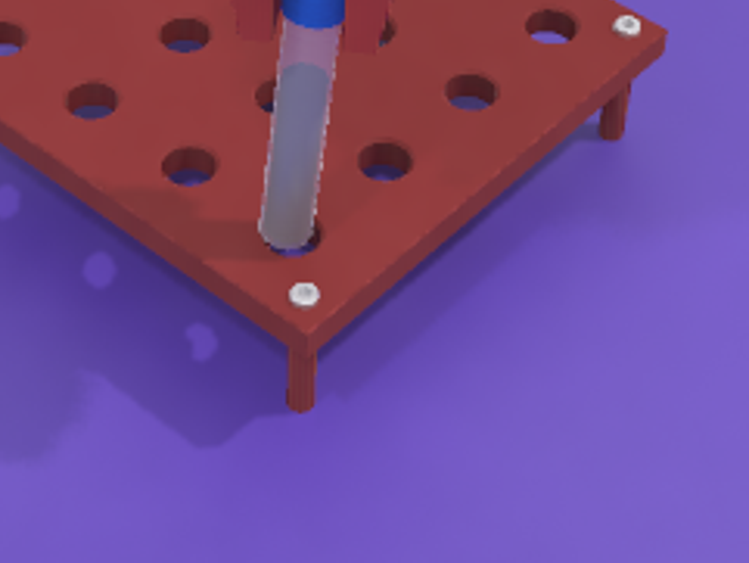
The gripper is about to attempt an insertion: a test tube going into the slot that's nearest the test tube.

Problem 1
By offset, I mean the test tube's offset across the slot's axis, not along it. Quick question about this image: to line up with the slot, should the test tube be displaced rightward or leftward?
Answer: It should be displaced rightward.
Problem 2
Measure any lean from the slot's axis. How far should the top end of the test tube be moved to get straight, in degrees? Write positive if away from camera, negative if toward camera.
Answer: -5°
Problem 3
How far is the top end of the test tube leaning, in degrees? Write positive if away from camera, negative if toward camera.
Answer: +5°
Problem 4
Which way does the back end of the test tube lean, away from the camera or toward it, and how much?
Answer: Away from the camera, 5 degrees.
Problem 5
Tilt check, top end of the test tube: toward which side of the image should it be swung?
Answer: Left
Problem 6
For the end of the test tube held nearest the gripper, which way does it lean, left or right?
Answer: right
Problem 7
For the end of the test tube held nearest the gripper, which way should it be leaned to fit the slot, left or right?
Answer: left
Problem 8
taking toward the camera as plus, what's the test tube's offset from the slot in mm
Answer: +1.9 mm
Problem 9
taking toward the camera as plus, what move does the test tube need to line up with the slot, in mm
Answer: -1.9 mm
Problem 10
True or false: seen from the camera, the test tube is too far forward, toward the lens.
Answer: True
